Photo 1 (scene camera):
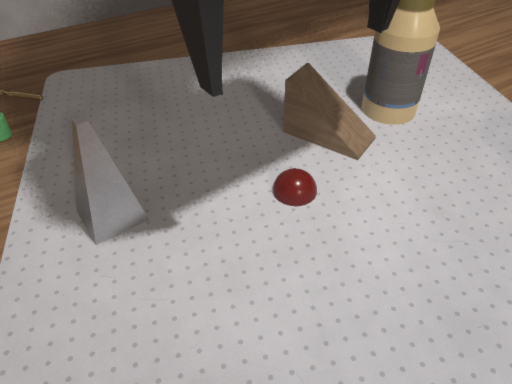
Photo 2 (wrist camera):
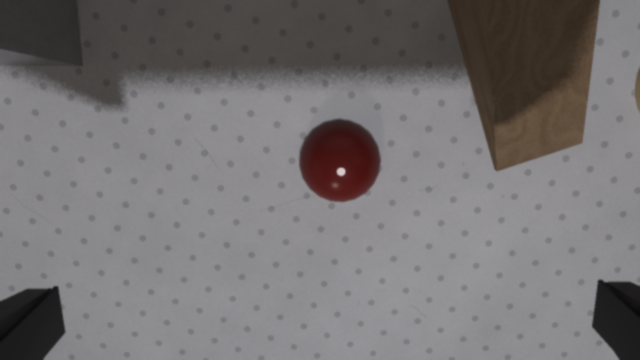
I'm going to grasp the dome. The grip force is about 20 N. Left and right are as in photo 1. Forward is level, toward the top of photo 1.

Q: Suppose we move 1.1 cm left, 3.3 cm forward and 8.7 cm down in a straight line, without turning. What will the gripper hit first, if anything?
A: The wooden wedge
